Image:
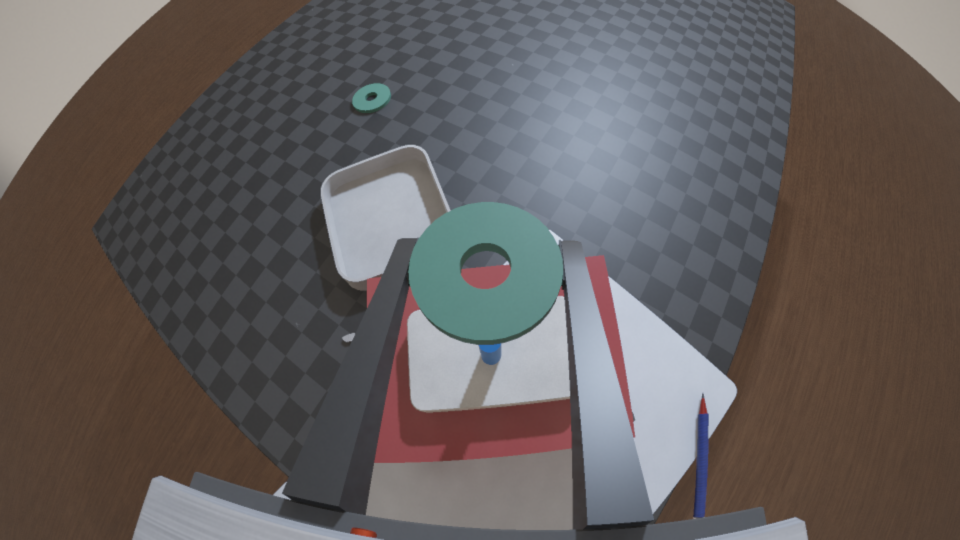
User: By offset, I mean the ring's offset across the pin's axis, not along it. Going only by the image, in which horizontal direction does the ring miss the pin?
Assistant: Rightward
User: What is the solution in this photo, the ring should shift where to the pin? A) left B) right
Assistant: A
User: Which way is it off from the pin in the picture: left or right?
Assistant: Right
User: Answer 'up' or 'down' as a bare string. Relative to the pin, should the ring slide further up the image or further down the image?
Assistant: down
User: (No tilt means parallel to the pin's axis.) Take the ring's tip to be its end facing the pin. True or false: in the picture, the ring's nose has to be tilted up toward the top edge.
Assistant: True
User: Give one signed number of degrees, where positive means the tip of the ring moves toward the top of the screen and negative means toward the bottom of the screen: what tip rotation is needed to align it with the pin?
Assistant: 4
